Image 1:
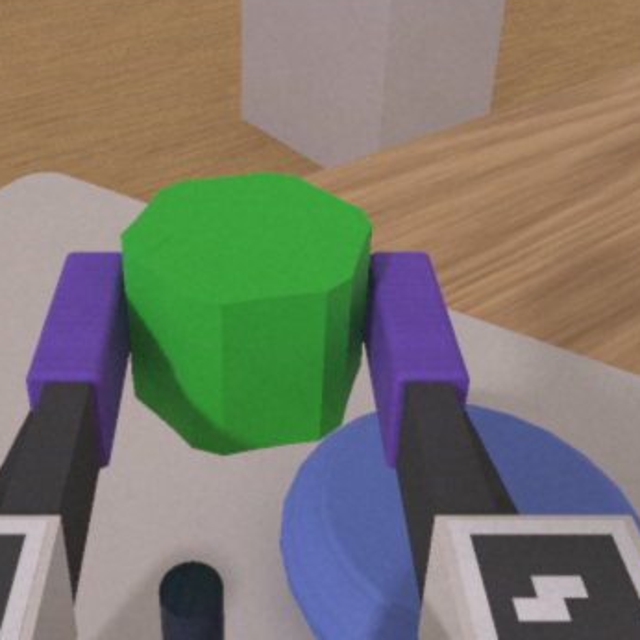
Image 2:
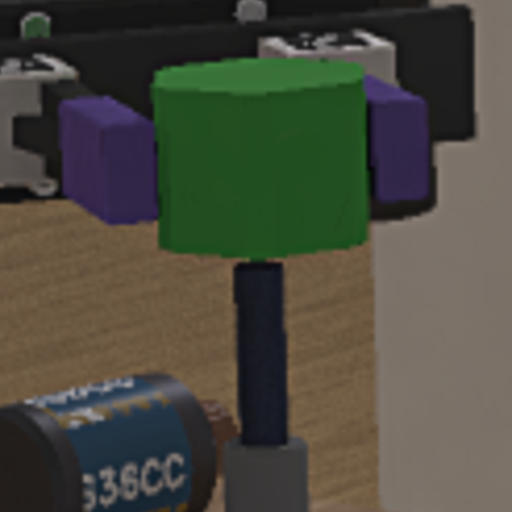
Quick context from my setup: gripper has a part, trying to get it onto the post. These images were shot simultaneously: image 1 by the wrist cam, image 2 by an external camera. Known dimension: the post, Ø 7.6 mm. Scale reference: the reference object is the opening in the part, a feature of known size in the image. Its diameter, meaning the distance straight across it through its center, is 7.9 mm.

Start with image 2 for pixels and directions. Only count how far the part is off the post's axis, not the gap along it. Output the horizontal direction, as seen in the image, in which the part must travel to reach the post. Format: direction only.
left
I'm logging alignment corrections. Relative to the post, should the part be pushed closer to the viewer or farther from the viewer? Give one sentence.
It should be pushed farther from the viewer.
